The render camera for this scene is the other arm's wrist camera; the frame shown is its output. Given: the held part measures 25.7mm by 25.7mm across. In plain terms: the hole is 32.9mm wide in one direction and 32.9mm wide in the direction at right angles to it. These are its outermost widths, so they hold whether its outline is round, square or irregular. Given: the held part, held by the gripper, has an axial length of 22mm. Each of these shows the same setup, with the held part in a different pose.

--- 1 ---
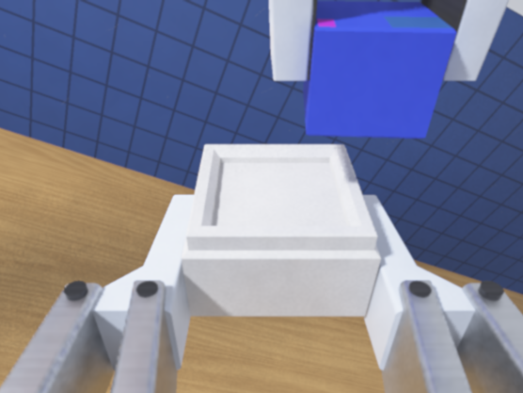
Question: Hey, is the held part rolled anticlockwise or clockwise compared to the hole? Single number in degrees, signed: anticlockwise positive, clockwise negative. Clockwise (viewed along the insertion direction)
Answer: -4

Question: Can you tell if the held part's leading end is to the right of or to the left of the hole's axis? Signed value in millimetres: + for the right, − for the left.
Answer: 18.0

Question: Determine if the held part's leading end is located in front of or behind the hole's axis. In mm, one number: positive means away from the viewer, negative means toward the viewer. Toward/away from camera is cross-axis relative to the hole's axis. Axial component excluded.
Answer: 7.1

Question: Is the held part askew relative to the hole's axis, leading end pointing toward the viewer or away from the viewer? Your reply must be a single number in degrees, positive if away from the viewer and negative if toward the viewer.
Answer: 0

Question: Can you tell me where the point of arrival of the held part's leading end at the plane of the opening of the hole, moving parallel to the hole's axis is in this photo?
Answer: (346, 174)

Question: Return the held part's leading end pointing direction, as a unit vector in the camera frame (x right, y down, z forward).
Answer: [0.00, 0.77, 0.64]

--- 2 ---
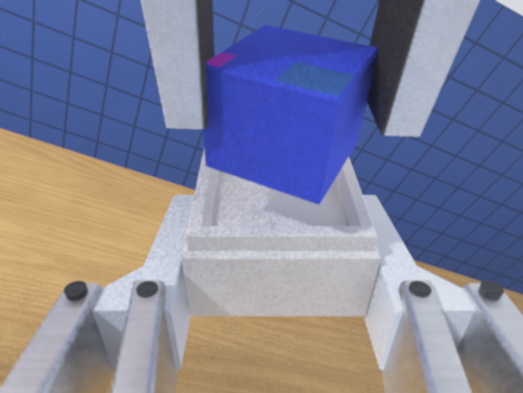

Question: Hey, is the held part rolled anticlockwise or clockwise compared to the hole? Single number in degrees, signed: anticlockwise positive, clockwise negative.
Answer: -27

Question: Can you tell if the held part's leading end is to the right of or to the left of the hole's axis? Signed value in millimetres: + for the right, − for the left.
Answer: 1.5

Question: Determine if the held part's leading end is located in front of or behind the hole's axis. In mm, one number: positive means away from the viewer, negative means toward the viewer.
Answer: -9.5

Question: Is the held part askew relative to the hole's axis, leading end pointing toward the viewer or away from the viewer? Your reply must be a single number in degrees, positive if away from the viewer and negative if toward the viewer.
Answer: 4

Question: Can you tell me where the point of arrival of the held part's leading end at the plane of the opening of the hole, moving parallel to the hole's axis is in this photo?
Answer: (282, 203)

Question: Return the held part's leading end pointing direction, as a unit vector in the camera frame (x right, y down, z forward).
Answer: [-0.04, 0.72, 0.70]

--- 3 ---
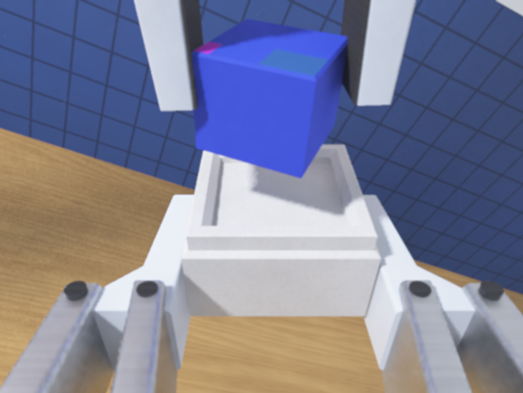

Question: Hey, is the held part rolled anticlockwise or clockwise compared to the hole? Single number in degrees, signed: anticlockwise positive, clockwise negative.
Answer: -24

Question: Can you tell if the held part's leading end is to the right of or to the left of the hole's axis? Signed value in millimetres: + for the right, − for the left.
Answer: -2.6

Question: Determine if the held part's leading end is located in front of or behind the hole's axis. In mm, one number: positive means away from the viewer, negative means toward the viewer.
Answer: 0.2

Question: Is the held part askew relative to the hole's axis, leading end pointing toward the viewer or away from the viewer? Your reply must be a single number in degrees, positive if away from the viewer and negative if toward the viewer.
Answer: 3

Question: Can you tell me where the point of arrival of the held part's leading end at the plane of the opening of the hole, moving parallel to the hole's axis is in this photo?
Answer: (267, 181)

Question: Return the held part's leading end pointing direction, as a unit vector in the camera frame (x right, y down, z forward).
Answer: [-0.04, 0.73, 0.69]

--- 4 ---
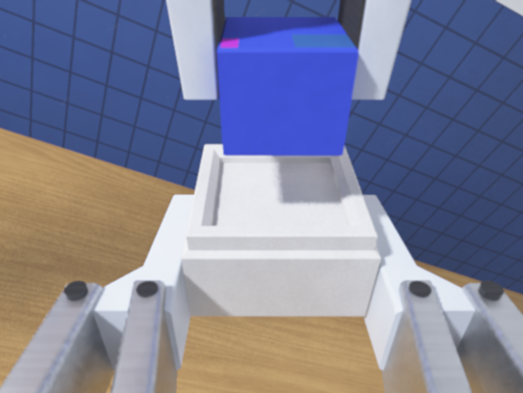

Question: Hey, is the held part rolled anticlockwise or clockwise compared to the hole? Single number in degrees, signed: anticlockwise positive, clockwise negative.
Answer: 0

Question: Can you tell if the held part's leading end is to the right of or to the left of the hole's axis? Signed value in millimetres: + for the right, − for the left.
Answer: 0.0

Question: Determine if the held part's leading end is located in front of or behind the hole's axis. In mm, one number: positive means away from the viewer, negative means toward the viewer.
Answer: 0.0

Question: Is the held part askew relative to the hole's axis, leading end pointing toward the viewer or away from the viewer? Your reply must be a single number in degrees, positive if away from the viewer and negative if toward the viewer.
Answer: 0

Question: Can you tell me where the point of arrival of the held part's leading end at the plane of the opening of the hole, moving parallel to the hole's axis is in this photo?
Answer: (277, 182)

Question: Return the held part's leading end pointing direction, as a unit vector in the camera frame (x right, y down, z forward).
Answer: [0.00, 0.77, 0.64]

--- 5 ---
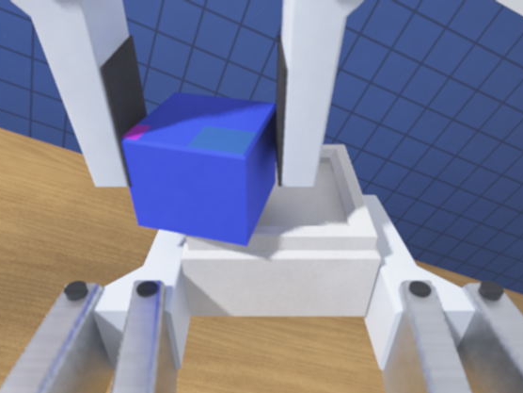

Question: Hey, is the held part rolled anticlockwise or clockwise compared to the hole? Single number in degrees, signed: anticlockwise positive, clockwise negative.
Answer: -16

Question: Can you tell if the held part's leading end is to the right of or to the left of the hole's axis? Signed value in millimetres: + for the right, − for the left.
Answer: -16.8

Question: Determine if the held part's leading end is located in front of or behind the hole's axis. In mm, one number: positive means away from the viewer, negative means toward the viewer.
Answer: -9.6

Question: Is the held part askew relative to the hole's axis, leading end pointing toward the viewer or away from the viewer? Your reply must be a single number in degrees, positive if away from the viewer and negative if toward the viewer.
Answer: 0

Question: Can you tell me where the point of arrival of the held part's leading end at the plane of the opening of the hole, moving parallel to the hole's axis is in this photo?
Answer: (211, 205)

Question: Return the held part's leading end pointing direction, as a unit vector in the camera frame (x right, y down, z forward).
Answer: [0.00, 0.77, 0.64]

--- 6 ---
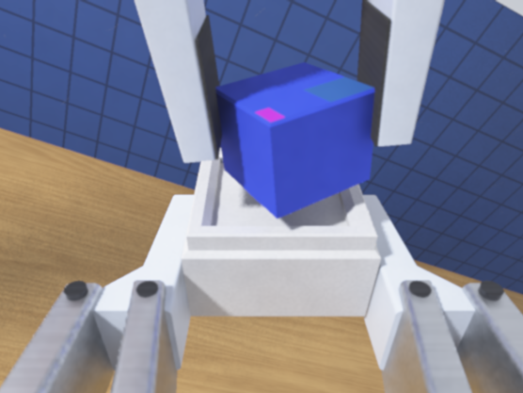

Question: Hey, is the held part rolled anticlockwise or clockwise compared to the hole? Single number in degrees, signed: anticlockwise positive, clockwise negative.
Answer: 30

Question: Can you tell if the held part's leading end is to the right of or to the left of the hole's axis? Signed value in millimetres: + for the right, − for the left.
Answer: 3.9

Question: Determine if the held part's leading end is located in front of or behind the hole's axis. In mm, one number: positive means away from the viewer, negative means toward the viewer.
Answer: -4.2

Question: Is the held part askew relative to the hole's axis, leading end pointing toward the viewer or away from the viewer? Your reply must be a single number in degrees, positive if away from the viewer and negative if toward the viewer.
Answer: 0

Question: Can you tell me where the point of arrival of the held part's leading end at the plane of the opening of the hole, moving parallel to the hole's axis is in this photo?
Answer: (292, 192)

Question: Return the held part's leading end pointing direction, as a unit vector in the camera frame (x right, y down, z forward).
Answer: [0.09, 0.77, 0.63]

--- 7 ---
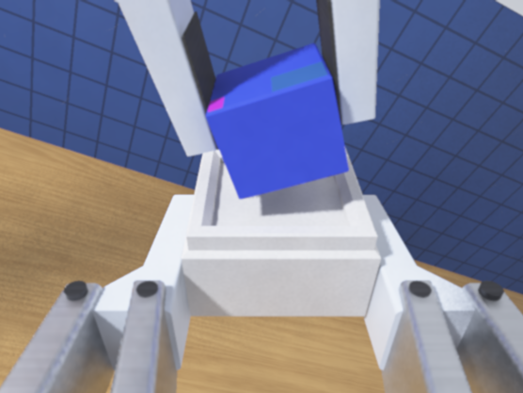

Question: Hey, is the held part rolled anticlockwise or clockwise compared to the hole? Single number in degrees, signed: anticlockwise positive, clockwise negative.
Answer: 0

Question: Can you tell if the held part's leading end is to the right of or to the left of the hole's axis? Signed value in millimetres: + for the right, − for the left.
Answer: 2.8

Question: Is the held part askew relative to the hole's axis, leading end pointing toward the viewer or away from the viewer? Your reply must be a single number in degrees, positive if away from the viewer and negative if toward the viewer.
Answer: 0

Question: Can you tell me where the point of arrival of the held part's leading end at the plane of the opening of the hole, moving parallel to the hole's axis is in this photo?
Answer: (288, 182)

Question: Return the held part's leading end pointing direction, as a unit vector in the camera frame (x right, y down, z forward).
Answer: [0.30, 0.75, 0.59]

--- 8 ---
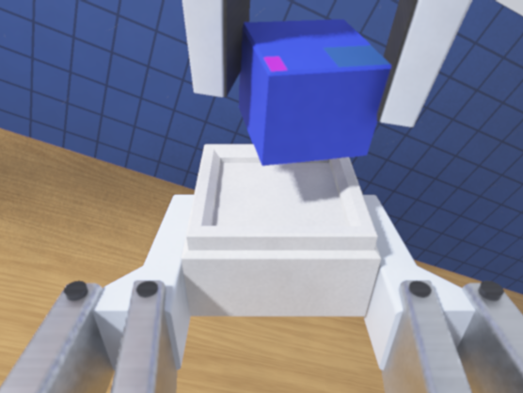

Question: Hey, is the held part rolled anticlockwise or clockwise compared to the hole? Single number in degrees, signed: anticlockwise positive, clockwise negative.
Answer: 13

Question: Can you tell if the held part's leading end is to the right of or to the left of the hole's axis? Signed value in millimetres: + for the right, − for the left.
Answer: 4.6

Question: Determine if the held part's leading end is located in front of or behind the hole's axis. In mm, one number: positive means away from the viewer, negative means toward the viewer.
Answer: 4.9

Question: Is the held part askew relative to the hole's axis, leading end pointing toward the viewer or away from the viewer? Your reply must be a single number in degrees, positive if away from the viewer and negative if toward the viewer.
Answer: 7

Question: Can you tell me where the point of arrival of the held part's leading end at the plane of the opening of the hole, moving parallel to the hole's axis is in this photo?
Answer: (295, 173)

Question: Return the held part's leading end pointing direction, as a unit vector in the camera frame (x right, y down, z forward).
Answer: [-0.05, 0.69, 0.73]
